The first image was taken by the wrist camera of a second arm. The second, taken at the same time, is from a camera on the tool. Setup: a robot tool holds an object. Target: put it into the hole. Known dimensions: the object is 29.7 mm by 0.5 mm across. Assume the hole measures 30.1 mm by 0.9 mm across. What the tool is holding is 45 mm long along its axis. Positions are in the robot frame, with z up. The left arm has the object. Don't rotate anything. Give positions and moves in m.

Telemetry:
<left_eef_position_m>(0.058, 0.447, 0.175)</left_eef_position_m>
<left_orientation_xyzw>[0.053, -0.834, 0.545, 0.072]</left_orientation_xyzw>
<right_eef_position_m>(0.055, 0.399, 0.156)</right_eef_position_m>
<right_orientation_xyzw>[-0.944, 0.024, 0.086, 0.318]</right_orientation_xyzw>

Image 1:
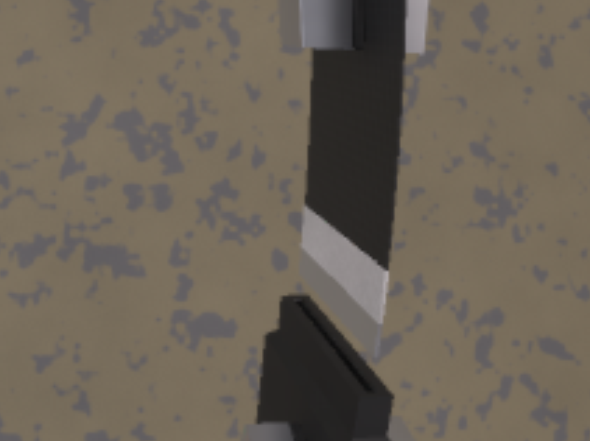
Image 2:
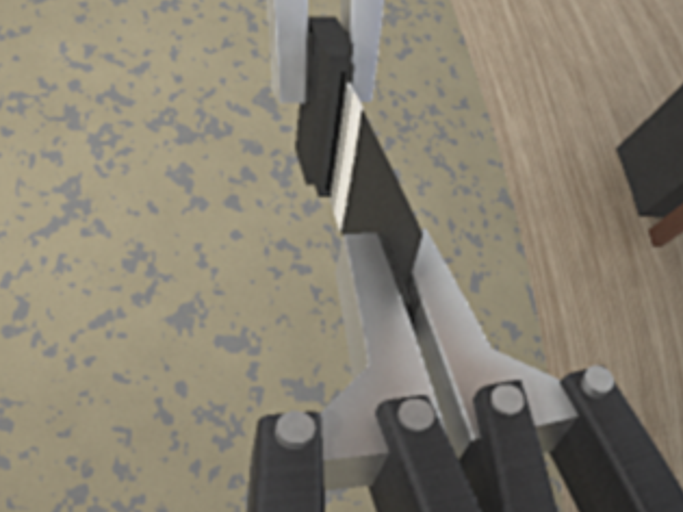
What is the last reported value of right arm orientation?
[-0.944, 0.024, 0.086, 0.318]
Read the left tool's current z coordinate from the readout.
0.175 m
